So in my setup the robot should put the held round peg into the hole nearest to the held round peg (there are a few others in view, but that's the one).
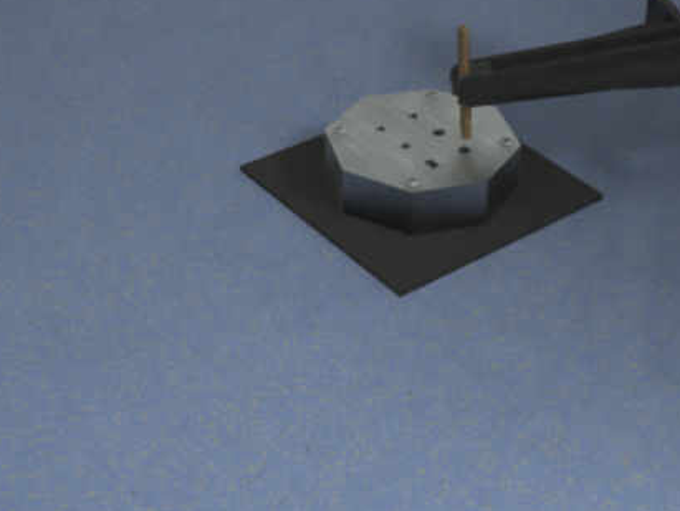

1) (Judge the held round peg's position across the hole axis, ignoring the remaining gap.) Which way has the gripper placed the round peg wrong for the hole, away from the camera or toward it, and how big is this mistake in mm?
Away from the camera, 4.6 mm.
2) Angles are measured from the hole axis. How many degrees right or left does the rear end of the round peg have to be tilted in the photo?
4° right.
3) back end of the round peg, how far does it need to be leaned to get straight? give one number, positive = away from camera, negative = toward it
-5°
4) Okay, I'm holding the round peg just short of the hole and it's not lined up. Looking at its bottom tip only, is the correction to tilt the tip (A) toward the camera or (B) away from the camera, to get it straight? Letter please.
B
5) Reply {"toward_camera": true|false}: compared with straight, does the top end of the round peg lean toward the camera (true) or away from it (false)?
{"toward_camera": false}
